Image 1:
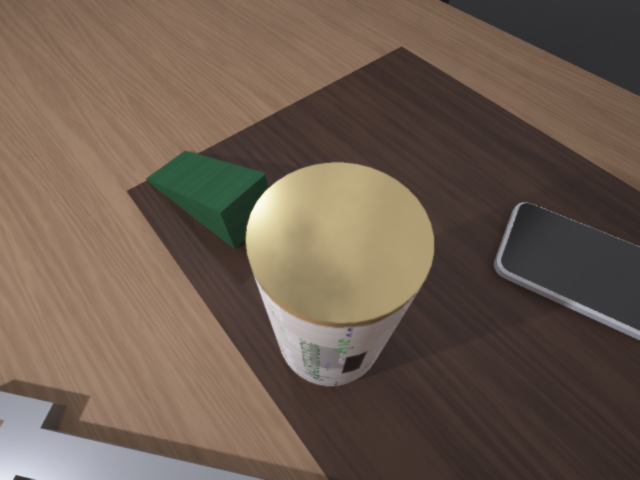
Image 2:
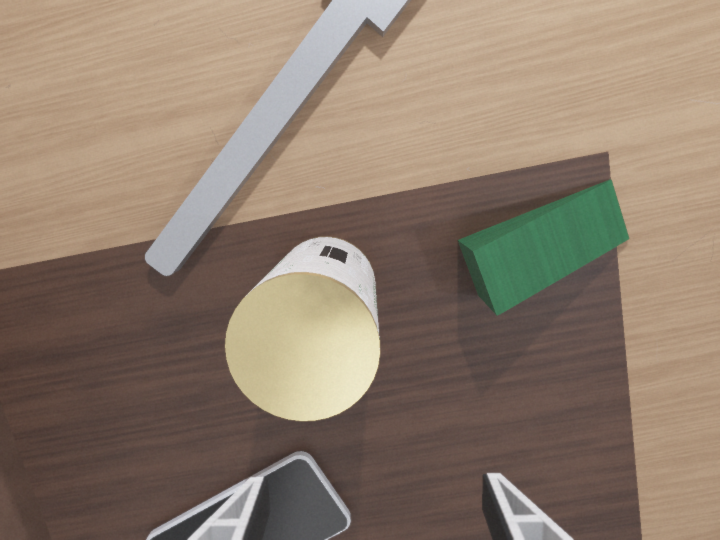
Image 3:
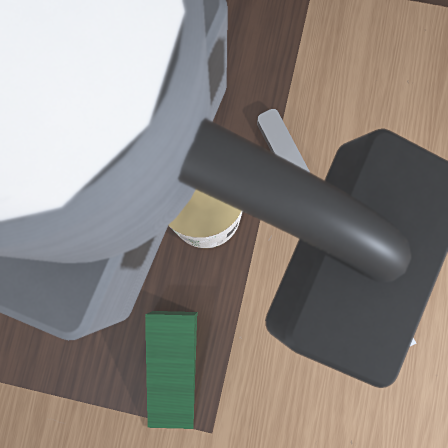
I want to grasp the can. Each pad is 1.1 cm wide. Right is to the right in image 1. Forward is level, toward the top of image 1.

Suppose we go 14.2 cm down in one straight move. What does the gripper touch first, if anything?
The can
